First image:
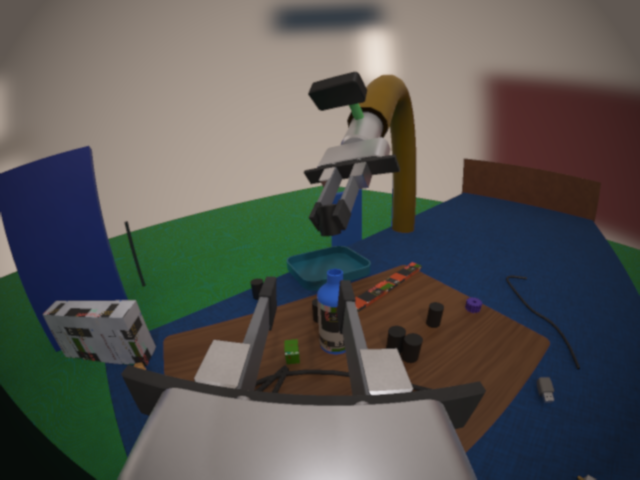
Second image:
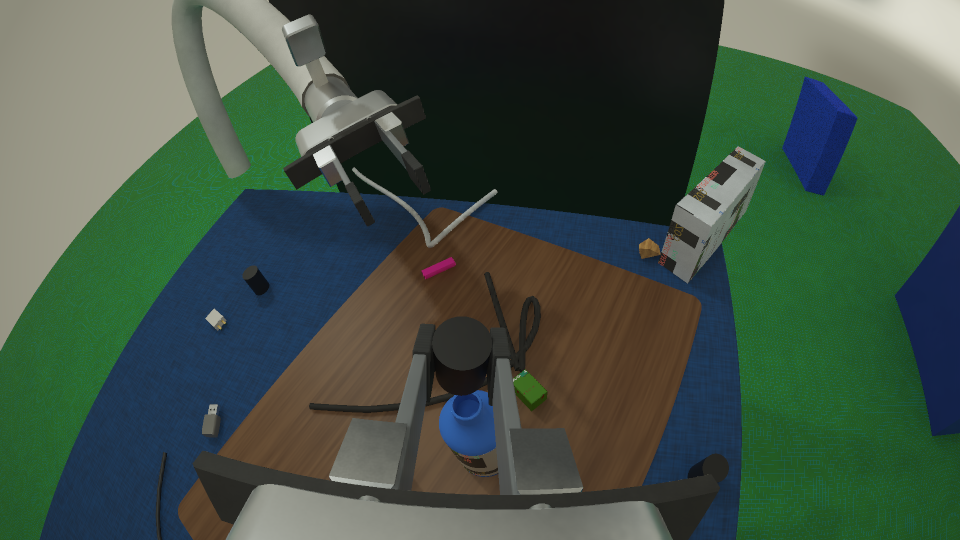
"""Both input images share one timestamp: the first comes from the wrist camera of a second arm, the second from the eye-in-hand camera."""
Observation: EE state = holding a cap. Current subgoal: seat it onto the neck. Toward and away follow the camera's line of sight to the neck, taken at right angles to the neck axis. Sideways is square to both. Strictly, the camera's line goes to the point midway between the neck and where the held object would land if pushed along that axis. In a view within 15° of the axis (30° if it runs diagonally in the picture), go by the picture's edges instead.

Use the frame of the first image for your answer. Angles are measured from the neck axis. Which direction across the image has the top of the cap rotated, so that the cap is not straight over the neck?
Left
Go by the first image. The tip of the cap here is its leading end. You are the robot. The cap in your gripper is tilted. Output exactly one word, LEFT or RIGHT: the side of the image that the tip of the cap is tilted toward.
RIGHT
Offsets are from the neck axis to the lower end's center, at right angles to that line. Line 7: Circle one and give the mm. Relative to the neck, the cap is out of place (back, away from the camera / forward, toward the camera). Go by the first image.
Back, away from the camera, 2.8 mm
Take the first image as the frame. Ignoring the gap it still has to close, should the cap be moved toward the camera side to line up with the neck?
Yes
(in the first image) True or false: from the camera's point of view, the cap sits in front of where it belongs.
False
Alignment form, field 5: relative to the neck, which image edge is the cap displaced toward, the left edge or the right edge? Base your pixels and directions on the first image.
Left edge
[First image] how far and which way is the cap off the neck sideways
3.0 mm left
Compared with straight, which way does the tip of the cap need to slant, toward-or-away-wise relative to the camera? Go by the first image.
Away from the camera
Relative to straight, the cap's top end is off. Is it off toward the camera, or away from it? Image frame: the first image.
away
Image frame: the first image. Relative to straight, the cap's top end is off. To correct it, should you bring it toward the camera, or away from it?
toward
